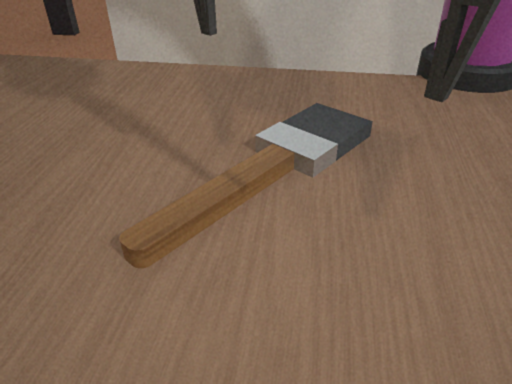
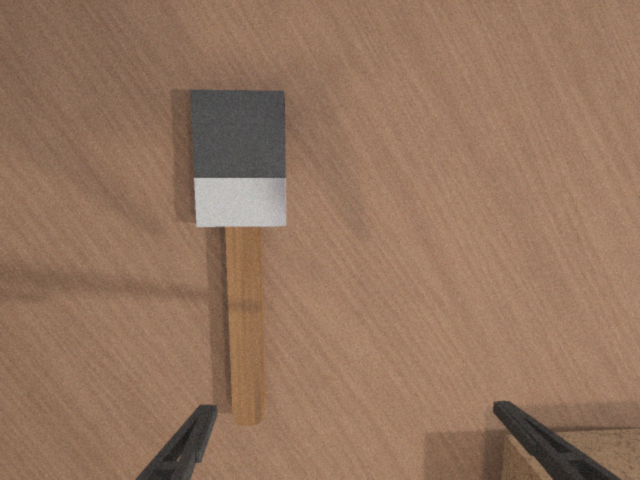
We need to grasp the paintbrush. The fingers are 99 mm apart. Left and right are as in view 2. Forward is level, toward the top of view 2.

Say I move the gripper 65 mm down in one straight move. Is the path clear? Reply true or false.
true

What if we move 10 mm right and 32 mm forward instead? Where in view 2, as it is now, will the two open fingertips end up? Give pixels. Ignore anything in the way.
(242, 322) and (524, 322)

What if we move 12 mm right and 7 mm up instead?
(249, 421) and (535, 416)

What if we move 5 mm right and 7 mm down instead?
(234, 397) and (494, 394)
